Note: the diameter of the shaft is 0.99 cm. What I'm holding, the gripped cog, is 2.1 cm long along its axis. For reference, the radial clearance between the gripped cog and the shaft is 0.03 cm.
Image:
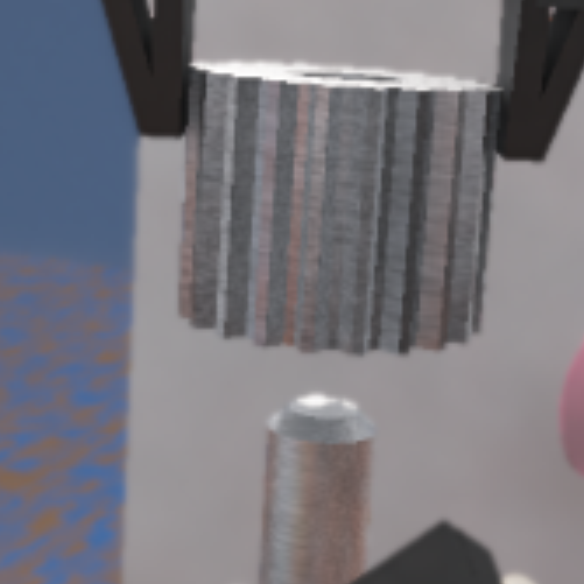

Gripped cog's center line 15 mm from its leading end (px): (340, 149)
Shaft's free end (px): (323, 407)
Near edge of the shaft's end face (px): (322, 417)
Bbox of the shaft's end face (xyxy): [288, 397, 358, 418]
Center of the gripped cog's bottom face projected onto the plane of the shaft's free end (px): (323, 407)
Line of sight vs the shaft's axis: 74°
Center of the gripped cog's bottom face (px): (329, 316)
